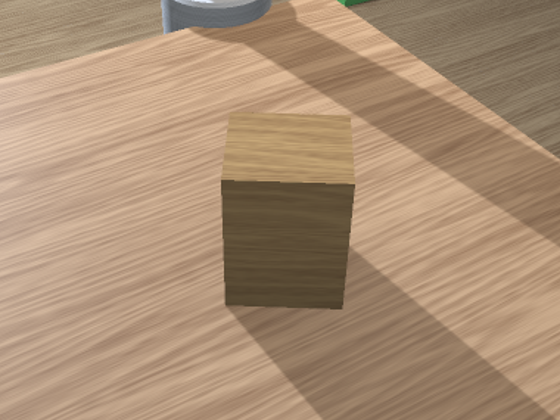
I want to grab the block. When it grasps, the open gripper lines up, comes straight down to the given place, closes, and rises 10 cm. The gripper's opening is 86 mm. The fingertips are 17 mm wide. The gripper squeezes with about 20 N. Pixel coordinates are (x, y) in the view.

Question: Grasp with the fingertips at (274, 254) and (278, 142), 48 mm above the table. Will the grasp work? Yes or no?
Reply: Yes
